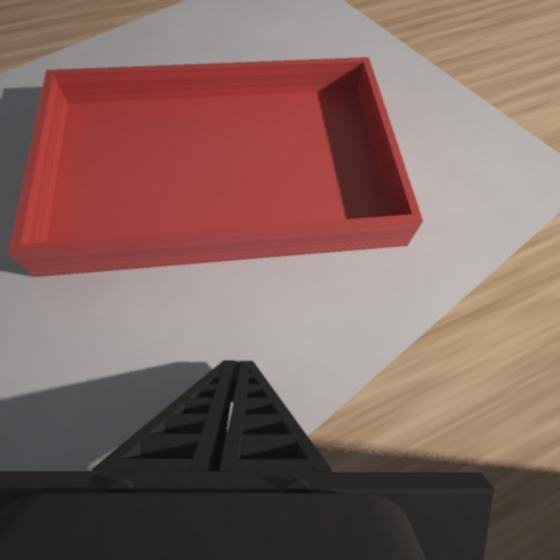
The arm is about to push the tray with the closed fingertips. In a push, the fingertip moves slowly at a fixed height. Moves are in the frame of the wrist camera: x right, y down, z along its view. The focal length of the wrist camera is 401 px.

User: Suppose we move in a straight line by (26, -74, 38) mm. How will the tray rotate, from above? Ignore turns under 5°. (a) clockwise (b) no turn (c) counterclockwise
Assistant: c
